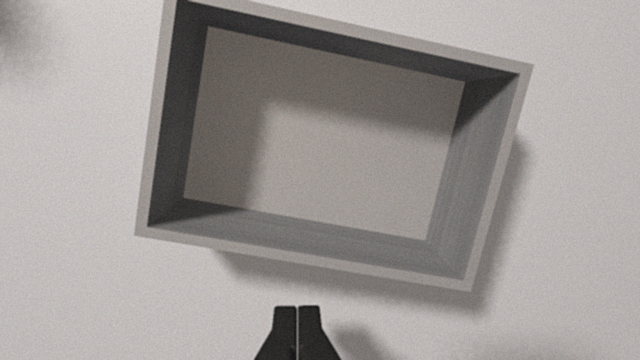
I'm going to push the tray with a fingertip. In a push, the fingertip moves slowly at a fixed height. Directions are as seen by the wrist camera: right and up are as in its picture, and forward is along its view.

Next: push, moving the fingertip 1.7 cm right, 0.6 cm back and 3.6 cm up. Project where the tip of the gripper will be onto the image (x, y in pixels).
(341, 225)

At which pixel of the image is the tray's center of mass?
(325, 143)

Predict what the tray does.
It slides, and turns counterclockwise by about 10° (seen from above).

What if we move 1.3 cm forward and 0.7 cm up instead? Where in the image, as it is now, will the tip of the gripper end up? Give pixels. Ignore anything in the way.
(298, 288)

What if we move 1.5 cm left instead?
(259, 315)

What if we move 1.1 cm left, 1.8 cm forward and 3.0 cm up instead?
(274, 232)
